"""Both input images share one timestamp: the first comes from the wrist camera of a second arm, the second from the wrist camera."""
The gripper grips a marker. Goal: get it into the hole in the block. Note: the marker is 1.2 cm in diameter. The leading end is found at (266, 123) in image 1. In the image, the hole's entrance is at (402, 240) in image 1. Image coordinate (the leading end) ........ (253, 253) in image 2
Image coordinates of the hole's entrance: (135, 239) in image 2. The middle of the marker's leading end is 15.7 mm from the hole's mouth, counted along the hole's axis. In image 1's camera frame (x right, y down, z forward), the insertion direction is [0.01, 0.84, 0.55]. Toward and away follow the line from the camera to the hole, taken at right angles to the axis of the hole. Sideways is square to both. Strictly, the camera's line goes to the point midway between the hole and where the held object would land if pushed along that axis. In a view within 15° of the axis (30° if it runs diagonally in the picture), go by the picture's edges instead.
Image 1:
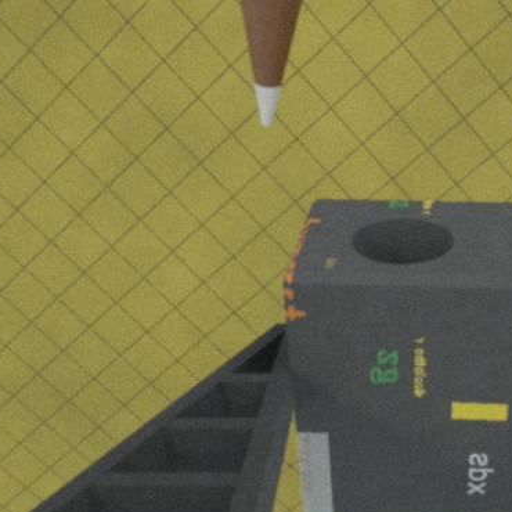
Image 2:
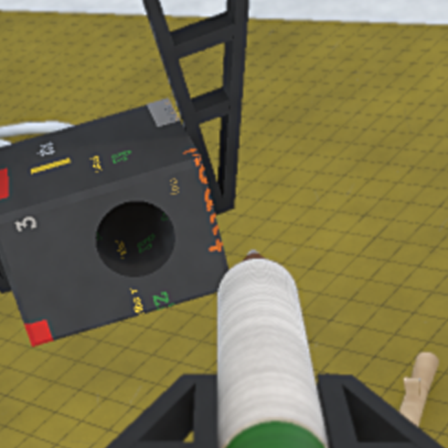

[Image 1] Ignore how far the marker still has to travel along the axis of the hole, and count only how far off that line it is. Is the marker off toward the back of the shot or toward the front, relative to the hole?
Toward the back
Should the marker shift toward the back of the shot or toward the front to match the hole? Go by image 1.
Toward the front
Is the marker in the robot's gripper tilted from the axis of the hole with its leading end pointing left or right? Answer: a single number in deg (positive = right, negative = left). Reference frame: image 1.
-7
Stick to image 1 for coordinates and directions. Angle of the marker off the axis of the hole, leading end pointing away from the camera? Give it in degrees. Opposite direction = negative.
8
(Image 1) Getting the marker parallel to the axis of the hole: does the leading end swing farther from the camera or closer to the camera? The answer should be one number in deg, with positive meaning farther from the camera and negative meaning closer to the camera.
-8
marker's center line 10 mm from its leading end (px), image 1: (269, 51)
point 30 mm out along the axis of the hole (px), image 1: (401, 16)
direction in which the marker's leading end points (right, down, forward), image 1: [-0.13, 0.75, 0.65]
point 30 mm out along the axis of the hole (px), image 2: (156, 305)
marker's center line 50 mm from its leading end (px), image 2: (263, 361)
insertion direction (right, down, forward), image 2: [-0.16, -0.47, 0.87]
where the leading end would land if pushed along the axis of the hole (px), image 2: (236, 222)
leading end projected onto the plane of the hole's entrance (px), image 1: (276, 230)
